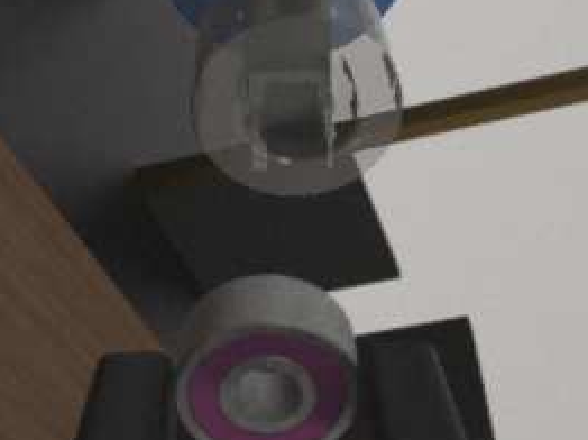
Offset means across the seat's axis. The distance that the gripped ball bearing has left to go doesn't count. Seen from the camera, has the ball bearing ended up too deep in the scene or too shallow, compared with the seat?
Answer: Too shallow

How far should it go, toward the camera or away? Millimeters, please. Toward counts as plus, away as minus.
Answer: -1.8 mm

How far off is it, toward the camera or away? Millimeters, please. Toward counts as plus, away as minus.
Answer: +1.8 mm

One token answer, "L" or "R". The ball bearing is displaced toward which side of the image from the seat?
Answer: L
